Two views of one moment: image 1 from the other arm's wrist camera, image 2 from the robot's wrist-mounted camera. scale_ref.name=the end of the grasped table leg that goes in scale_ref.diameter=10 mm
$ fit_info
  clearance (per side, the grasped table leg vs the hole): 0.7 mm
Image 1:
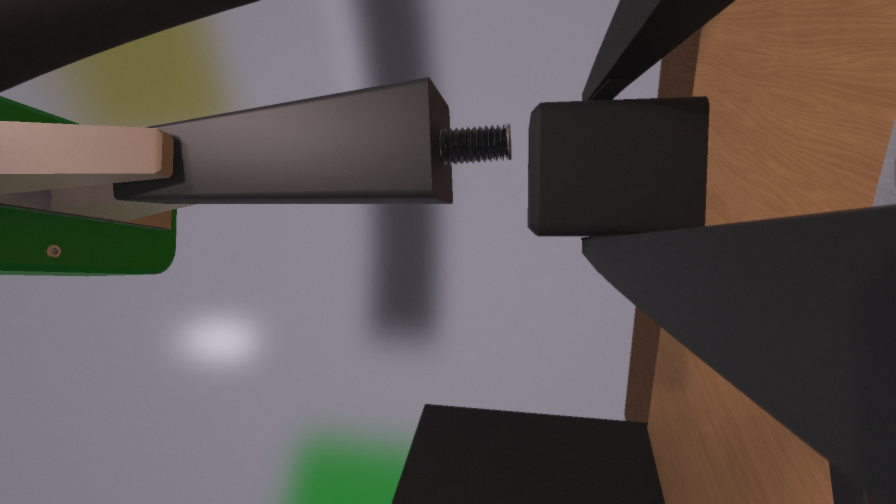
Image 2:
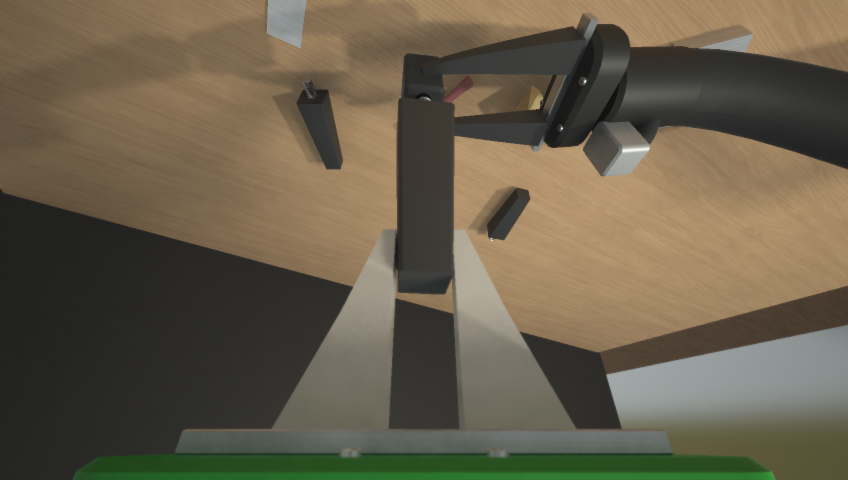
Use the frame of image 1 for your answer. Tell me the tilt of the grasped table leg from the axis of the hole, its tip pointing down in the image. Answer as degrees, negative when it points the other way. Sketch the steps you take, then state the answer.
Tip at (510, 142)
50 mm back along its center line: (335, 155)
If it were straight, that would be at (332, 146)
The difference has a component of 9.0 px down in the image
At about 3.6 px/mm, that's 9.0 / 3.6 = 2.5 mm
Its rear end leans asin(2.5 / 50) = 3° that way, so its tip points up in the image
Answer: -3
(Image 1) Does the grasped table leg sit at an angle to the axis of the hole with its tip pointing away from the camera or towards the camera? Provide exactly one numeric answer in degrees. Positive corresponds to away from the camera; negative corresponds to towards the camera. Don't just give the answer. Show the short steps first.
Tip at (510, 142)
50 mm back along its center line: (335, 155)
If it were straight, that would be at (332, 146)
The difference has a component of 2.0 px away from the camera
At about 1.35 px/mm, that's 2.0 / 1.35 = 1.5 mm
Its rear end leans asin(1.5 / 50) = 2° that way, so its tip points towards the camera
Answer: -2
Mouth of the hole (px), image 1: (529, 148)
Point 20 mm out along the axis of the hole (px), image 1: (455, 149)
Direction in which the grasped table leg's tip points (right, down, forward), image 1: [0.98, -0.03, -0.18]
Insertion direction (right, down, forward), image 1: [0.99, 0.01, -0.14]
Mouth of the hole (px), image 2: (422, 102)
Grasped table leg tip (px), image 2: (424, 104)
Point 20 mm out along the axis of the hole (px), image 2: (424, 122)
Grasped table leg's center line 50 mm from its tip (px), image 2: (424, 164)
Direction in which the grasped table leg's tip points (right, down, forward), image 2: [0.00, -0.84, 0.55]
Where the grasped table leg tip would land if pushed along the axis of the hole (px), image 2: (423, 99)
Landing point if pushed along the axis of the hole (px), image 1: (529, 141)
